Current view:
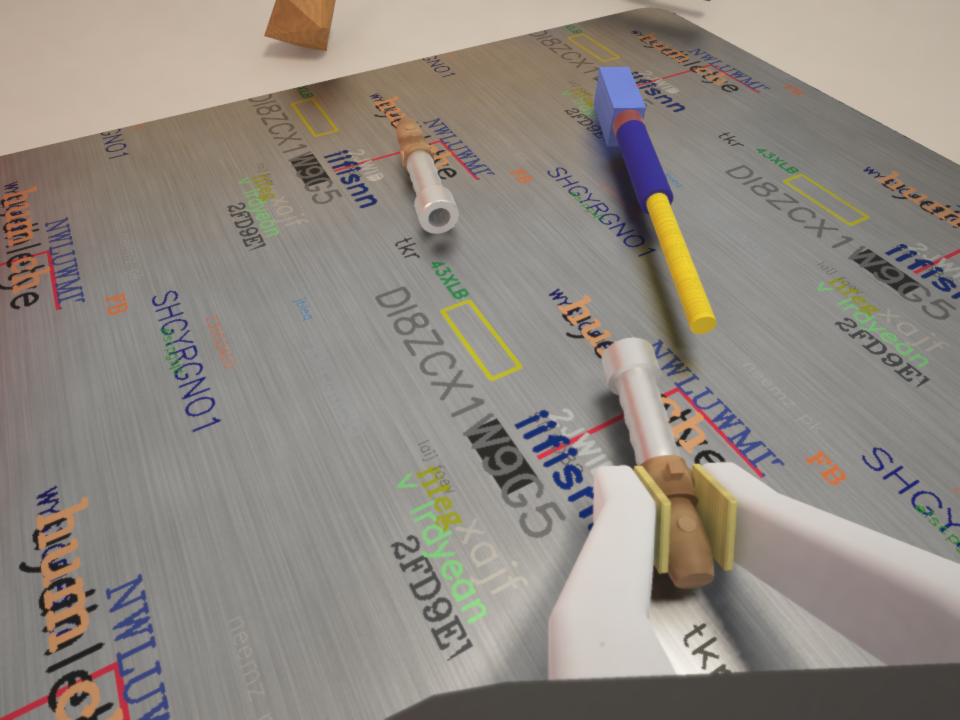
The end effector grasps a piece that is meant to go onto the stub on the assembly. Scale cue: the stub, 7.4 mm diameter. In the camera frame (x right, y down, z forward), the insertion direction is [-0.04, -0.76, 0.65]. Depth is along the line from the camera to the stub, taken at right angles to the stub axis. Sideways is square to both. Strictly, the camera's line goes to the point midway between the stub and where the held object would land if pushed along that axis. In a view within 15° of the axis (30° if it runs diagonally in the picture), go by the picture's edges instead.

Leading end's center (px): (627, 354)
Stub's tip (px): (703, 325)
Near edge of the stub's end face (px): (701, 317)
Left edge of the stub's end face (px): (690, 329)
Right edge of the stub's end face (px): (716, 321)
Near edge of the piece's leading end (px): (620, 339)
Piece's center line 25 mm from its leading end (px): (649, 428)
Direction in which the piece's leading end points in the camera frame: [-0.07, -0.75, 0.66]
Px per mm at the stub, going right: 3.6
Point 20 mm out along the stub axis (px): (723, 378)
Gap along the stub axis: 11.0 mm
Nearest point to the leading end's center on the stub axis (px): (714, 353)
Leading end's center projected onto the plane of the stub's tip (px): (619, 325)

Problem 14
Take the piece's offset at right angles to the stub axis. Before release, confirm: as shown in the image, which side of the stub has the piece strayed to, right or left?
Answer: Left

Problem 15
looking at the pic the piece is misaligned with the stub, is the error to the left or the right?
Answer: to the left

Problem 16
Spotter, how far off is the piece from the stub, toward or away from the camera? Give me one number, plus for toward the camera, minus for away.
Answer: +10.8 mm

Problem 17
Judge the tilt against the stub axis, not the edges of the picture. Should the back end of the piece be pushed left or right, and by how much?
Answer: Left, 2°

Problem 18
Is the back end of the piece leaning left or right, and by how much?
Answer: Right, 2°
